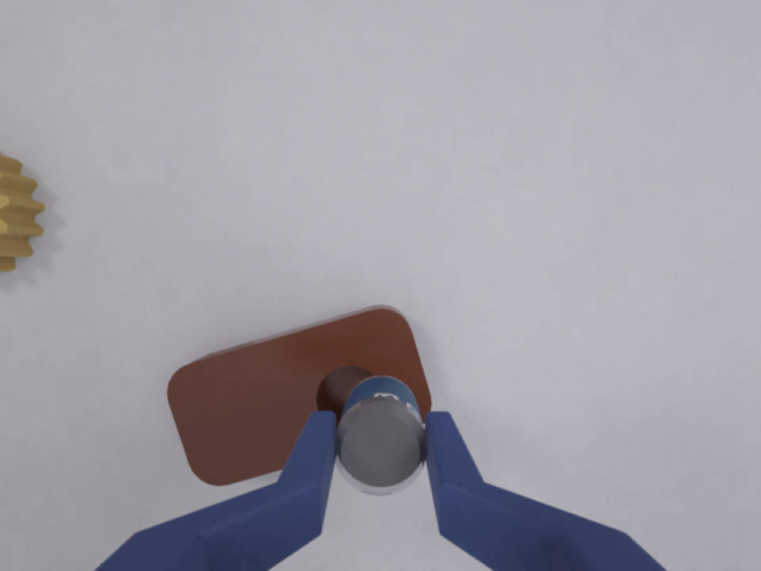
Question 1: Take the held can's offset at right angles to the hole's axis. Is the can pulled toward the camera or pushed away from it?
pulled
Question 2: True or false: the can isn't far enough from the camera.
True
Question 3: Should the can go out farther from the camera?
Yes
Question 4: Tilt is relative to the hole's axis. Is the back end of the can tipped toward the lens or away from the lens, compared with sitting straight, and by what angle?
Toward the lens, 3.3°
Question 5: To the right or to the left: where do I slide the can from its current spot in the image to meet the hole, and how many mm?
To the left, 11 mm
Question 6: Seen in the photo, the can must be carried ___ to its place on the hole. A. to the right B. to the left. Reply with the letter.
B
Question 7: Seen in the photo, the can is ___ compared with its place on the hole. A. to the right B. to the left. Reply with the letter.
A
